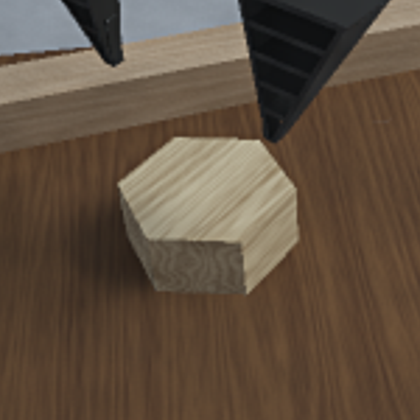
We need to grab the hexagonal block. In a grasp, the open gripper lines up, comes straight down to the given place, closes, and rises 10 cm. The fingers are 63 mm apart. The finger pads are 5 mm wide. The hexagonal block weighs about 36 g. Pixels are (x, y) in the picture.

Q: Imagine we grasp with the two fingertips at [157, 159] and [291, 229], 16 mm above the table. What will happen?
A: It's held firmly, and lifts cleanly.
